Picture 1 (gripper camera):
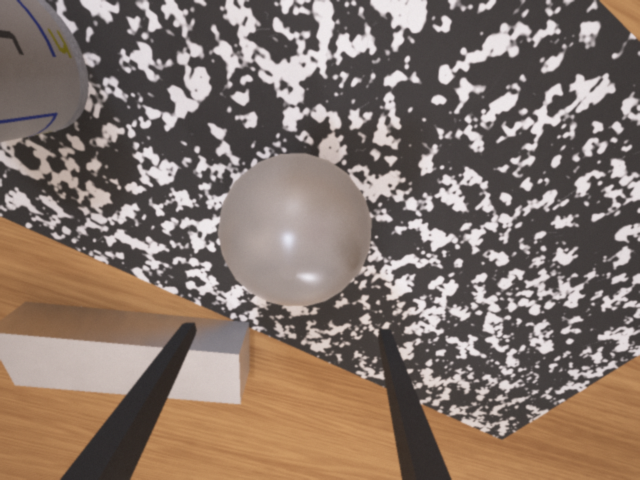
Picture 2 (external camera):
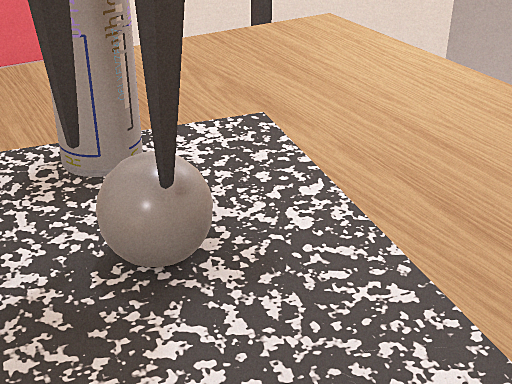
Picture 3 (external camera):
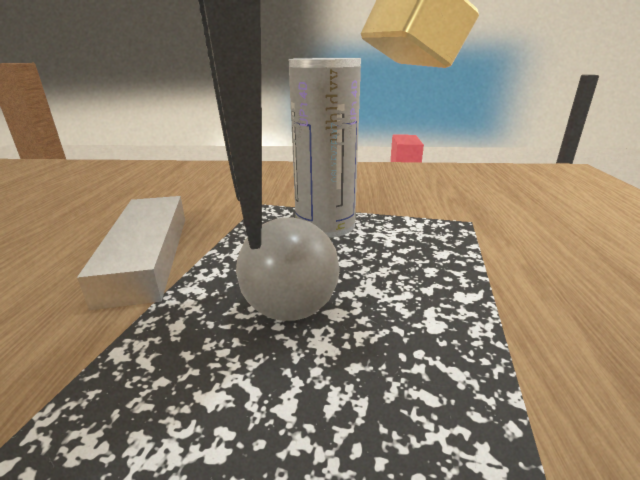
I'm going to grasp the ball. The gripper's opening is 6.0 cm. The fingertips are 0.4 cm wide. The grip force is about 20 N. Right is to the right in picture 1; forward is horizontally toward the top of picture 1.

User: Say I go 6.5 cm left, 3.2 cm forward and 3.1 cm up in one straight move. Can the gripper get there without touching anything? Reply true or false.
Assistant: true
